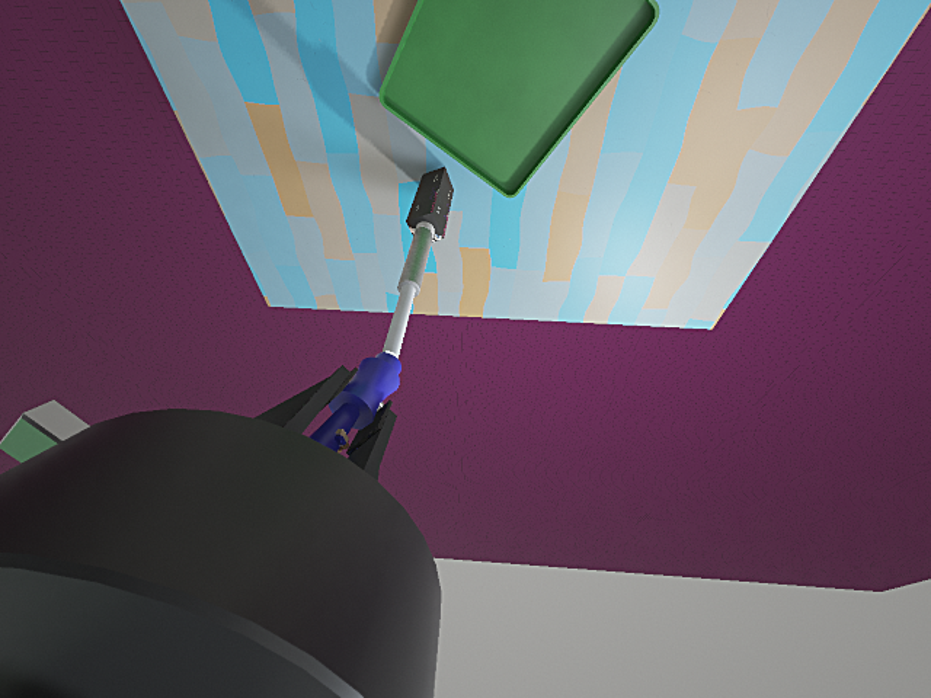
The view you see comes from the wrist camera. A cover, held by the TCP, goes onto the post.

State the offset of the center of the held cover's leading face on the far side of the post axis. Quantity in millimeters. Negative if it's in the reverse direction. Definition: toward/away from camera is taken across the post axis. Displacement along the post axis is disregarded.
-9.5
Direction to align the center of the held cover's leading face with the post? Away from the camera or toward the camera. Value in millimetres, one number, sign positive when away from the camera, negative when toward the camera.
9.5
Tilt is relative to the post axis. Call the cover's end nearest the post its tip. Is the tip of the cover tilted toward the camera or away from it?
away
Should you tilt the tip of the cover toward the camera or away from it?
toward
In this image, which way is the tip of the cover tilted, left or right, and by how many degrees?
Right, 17 degrees
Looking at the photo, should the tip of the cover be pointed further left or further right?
It should be pointed further left.
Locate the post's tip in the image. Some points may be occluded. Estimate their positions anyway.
[389, 356]
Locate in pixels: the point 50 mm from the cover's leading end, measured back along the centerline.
[327, 439]
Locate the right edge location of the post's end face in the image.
[397, 359]
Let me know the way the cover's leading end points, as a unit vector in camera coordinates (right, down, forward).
[0.29, -0.53, 0.79]
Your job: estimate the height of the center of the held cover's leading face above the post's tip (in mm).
12.3 mm
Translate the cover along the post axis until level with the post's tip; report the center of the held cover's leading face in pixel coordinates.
[393, 345]
